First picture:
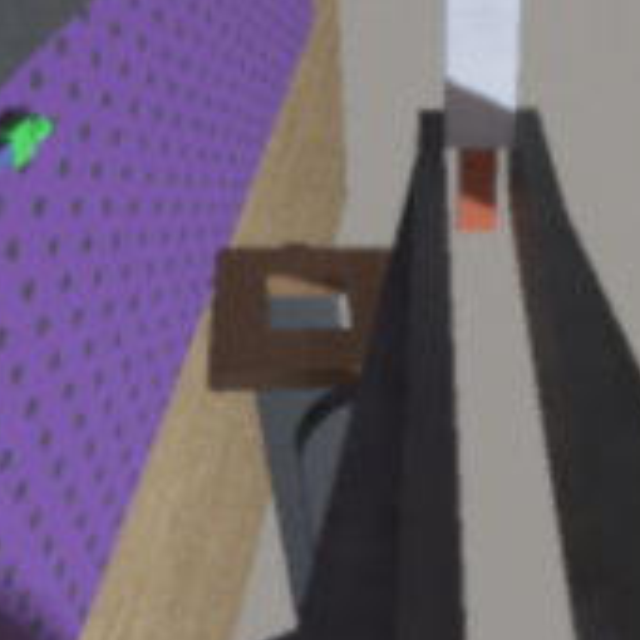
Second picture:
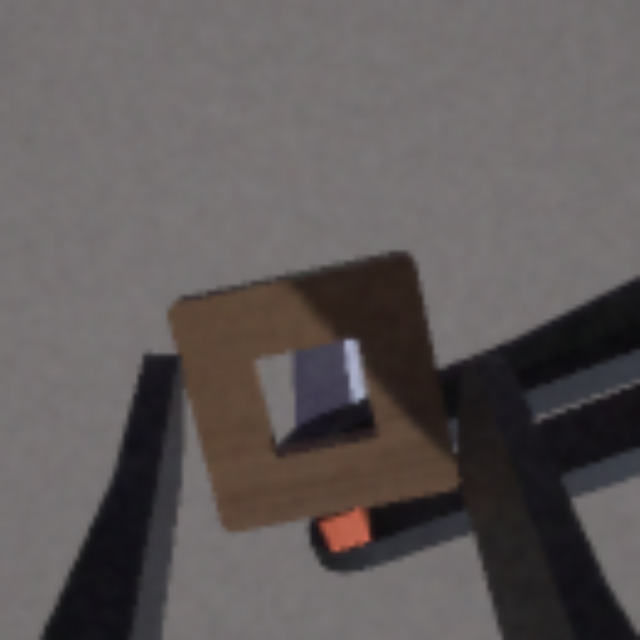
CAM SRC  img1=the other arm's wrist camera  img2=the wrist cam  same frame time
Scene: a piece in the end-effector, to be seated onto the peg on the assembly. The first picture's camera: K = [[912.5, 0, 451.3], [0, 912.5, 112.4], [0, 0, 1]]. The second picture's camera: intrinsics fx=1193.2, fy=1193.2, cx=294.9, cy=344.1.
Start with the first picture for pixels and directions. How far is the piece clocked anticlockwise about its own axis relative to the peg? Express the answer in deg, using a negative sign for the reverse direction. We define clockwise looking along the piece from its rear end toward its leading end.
-9
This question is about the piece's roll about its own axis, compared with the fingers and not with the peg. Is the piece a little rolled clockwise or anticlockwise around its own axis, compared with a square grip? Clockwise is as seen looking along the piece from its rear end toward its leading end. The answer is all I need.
anticlockwise
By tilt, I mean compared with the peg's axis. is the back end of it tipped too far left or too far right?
left
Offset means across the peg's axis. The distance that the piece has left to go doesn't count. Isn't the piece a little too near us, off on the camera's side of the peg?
Yes
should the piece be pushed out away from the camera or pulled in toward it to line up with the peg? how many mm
pushed out away from the camera, 5 mm
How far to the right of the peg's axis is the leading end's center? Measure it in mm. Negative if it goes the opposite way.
-30
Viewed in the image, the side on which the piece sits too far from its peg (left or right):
Left
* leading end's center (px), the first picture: (309, 301)
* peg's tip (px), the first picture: (476, 223)
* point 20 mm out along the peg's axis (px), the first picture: (474, 312)
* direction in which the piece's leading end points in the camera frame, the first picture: [0.12, -0.89, -0.44]
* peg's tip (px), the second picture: (344, 531)
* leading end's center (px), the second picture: (316, 389)
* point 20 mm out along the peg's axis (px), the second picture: (351, 604)
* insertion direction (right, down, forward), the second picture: [-0.01, -0.38, 0.93]
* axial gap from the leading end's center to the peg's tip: 12 mm
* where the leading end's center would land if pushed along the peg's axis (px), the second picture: (313, 356)
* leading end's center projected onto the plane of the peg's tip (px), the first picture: (305, 246)
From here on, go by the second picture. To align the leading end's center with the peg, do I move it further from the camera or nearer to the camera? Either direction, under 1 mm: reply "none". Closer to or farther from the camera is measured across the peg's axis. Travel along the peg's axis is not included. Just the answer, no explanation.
further
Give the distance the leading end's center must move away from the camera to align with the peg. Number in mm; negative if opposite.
30
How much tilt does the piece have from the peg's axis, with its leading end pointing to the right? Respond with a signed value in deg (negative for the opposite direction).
2
